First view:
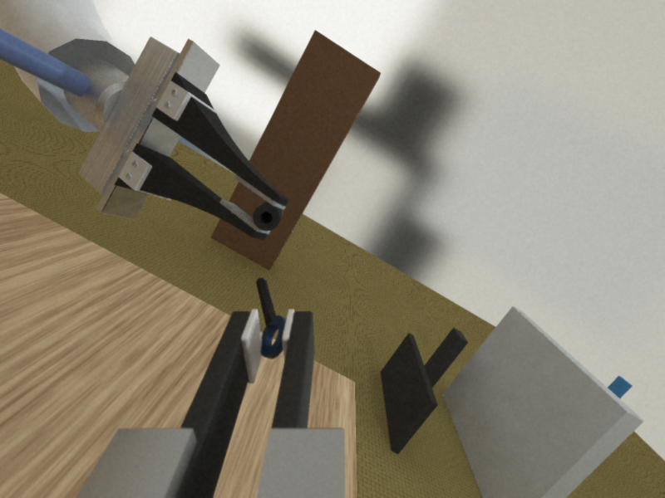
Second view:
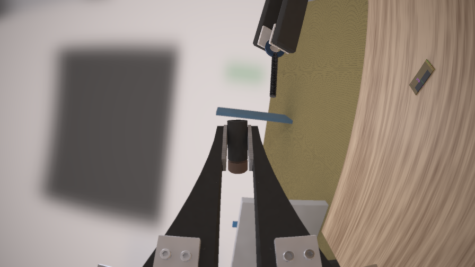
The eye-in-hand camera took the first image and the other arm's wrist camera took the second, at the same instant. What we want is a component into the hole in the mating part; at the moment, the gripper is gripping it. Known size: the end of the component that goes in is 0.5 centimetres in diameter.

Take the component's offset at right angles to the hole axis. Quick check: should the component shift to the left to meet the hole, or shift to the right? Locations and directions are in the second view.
It should shift to the left.
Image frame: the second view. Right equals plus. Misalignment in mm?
23.9 mm
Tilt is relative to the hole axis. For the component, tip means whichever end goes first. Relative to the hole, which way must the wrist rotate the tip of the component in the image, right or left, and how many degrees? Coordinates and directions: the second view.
Right, 4.9 degrees
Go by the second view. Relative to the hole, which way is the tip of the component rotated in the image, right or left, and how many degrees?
Left, 4.9 degrees
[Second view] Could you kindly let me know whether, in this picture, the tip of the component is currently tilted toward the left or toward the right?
The tip is tilted toward the left.
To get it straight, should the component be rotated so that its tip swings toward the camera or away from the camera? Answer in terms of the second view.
Away from the camera
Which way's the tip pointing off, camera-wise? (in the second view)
Toward the camera.
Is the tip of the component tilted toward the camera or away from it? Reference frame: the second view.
toward
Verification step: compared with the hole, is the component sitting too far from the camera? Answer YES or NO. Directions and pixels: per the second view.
YES
